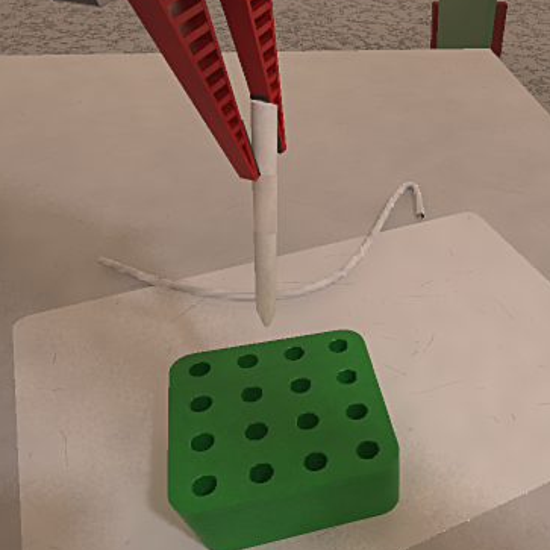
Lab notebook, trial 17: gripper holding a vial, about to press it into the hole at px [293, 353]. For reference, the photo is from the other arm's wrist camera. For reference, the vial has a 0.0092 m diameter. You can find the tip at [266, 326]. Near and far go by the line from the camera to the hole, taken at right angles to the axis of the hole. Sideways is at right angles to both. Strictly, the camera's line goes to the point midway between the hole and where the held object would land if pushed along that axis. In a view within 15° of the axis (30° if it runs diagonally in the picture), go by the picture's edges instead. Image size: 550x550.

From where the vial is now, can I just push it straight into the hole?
Not yet. Tilt the vial's top 13.6° to the left and 10.4° nearer to the camera, pivoting on its tip. Move the vial 9.5 mm to the right and 9.2 mm further from the camera. Then guide it straight in.
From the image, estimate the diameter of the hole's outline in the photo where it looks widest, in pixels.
20 px
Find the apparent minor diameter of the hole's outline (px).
13 px
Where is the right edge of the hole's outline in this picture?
[303, 350]
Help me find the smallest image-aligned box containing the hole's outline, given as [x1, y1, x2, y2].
[283, 346, 303, 359]
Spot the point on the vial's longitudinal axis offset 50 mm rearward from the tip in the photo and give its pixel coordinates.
[265, 215]
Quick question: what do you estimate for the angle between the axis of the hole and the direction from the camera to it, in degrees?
47.7°
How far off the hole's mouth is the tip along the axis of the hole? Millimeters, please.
28.4 mm
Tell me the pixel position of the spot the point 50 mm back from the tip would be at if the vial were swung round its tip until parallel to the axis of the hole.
[236, 225]
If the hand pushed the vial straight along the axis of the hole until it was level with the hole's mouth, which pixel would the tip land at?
[279, 368]
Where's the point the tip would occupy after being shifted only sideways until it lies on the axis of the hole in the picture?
[283, 310]
